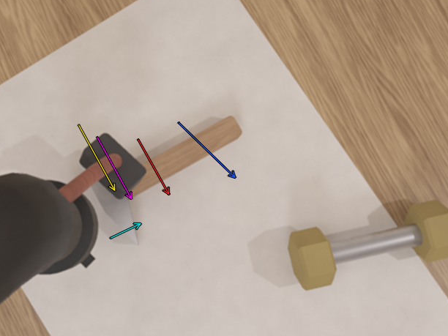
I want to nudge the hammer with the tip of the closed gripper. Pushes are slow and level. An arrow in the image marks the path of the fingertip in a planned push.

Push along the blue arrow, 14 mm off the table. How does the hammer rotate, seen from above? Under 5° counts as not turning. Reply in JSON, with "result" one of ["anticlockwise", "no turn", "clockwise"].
{"result": "clockwise"}
